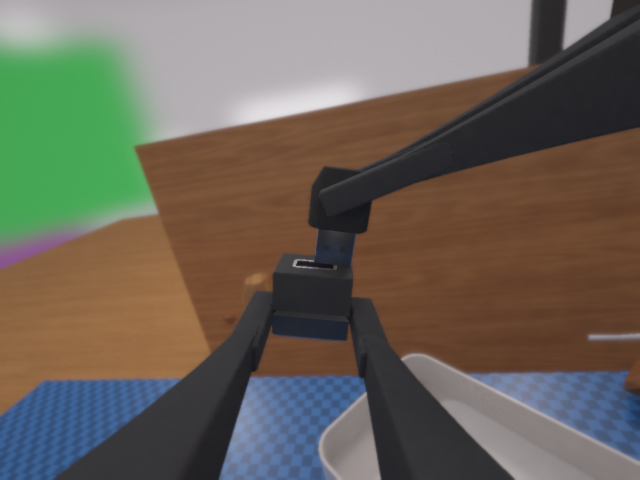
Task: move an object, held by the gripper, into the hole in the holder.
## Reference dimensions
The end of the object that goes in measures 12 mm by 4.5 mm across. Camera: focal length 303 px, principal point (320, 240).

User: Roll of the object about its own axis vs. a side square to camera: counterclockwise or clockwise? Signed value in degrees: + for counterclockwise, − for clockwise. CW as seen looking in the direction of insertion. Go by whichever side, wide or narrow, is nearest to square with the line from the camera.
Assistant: 1
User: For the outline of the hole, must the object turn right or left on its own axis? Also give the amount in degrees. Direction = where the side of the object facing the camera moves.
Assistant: 0°
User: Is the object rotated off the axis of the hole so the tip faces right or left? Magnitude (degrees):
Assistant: left, 3°
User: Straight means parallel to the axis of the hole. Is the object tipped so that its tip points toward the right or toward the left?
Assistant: Its tip points toward the left.
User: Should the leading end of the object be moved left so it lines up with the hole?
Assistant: yes
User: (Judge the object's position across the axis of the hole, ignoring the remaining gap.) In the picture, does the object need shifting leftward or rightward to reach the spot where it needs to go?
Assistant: It needs shifting leftward.
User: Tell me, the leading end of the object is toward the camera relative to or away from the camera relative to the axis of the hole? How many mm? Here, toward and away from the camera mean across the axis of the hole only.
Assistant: 0 mm
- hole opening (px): (315, 264)
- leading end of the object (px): (332, 262)
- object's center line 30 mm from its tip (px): (345, 169)
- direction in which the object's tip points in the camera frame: [-0.11, 0.94, 0.32]
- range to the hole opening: 10.0 cm
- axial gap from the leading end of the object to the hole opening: 1 mm
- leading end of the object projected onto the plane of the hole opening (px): (332, 265)
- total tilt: 3°
